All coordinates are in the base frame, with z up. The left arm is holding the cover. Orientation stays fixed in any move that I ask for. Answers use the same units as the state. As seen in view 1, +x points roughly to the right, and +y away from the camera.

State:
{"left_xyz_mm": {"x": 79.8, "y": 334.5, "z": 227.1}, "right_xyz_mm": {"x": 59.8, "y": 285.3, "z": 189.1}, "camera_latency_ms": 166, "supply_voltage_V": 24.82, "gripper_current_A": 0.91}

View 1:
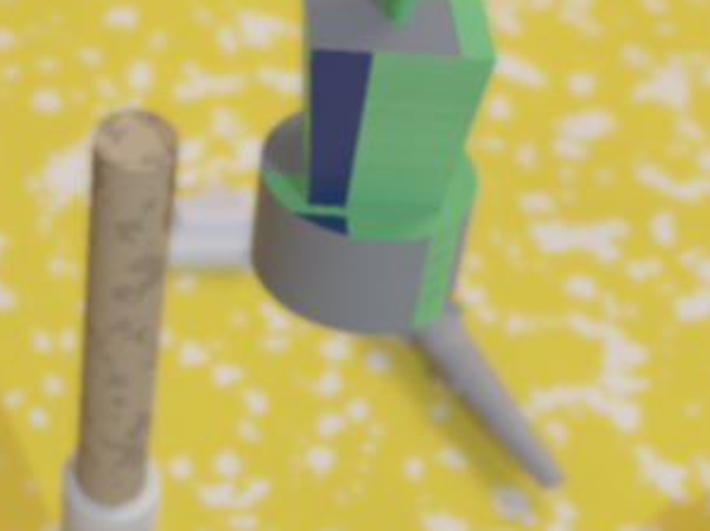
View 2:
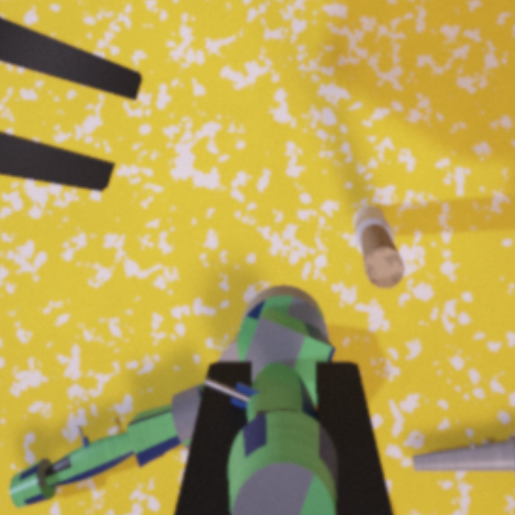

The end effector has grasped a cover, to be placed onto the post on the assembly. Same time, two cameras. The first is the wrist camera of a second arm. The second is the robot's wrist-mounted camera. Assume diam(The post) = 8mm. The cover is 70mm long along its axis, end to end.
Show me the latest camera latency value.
166 ms

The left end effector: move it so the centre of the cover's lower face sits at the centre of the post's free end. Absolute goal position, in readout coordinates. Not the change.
{"x": 61.4, "y": 349.1, "z": 225.0}
